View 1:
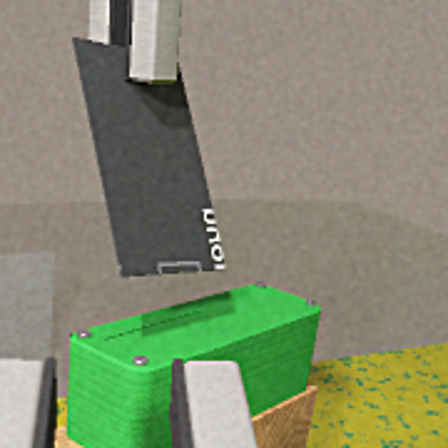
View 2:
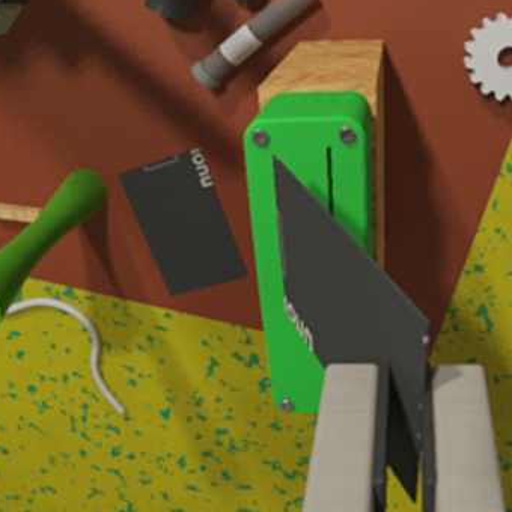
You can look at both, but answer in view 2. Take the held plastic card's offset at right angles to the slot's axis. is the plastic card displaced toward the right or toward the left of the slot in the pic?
toward the left
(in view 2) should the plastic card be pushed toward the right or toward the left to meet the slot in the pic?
toward the right
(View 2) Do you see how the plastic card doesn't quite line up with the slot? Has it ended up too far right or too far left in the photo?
It's ended up too far left.
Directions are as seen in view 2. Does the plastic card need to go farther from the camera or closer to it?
Farther from the camera, by 2.8 mm.
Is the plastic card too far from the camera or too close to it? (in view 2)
Too close to the camera, by 2.8 mm.
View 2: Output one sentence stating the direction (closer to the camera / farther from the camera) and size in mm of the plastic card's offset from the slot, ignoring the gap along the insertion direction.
The plastic card is 2.8 mm closer to the camera.
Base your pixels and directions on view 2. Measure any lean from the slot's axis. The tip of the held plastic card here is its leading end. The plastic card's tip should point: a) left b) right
b
